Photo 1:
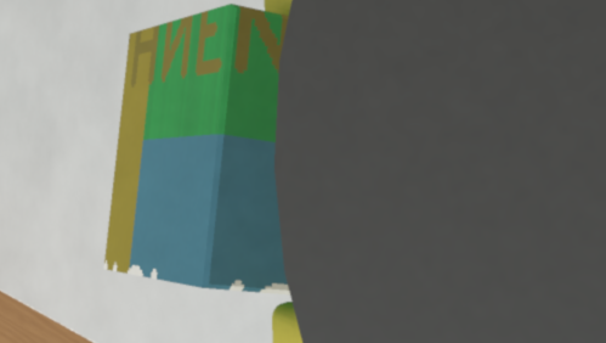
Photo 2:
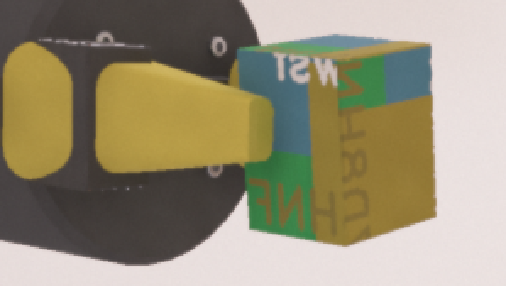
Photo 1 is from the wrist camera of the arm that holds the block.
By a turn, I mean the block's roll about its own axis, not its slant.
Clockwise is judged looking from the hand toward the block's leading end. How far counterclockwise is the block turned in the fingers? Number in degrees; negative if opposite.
-8

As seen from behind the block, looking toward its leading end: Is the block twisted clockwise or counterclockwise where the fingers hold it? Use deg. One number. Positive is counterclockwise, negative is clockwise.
-8

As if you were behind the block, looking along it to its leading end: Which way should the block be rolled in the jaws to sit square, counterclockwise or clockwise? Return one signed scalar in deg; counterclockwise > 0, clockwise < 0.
8
